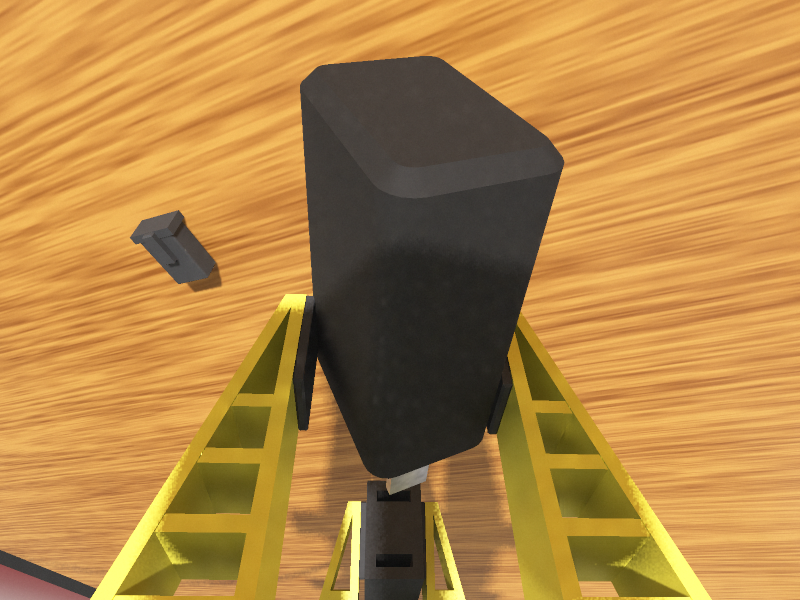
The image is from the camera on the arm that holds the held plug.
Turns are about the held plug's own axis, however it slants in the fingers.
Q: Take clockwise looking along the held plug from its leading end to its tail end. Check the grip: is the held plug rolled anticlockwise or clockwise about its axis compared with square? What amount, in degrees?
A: Clockwise, 23 degrees
